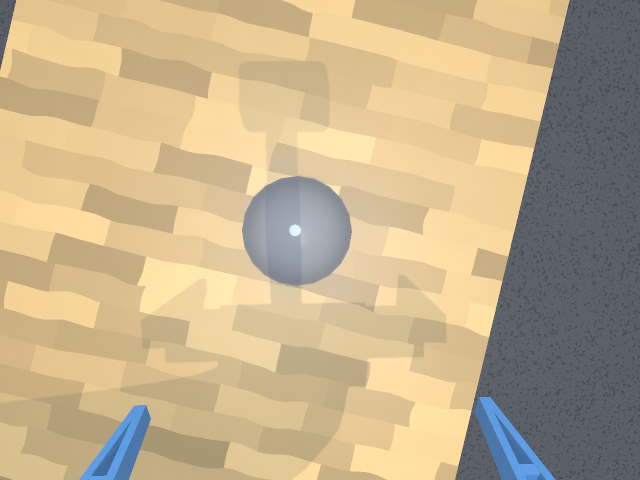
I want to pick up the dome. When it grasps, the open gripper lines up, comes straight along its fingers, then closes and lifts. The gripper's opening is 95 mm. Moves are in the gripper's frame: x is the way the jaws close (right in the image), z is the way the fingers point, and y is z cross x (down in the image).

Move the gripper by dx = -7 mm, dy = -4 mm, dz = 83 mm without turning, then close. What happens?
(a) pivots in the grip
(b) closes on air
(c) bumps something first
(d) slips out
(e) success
d

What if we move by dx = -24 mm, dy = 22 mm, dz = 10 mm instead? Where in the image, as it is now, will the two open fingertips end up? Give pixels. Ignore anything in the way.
[102, 427] and [382, 420]

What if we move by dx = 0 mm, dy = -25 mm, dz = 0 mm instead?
[126, 350] and [496, 342]

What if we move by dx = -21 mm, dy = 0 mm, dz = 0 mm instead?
[76, 413] and [406, 405]
